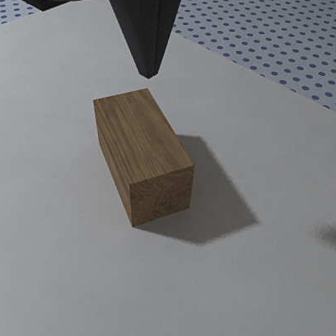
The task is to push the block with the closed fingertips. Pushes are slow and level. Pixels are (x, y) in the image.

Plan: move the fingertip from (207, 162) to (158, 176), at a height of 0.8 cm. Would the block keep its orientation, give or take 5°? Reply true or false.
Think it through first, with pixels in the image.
In the image, it goes mostly left.
The center of mass is at (140, 152). Projected to the push's height, it's at (140, 167).
The push's line passes below the center of mass.
Pushing left, below the center of mass, turns it clockwise.
Answer: false
